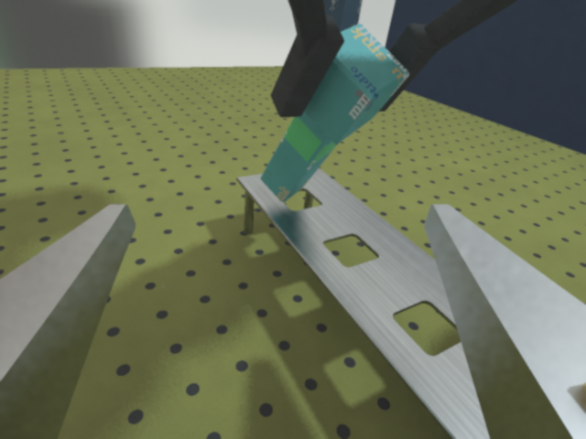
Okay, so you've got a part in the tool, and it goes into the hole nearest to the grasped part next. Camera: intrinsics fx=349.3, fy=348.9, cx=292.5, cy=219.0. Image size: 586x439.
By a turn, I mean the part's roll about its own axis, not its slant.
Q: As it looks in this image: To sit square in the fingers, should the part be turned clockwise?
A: yes
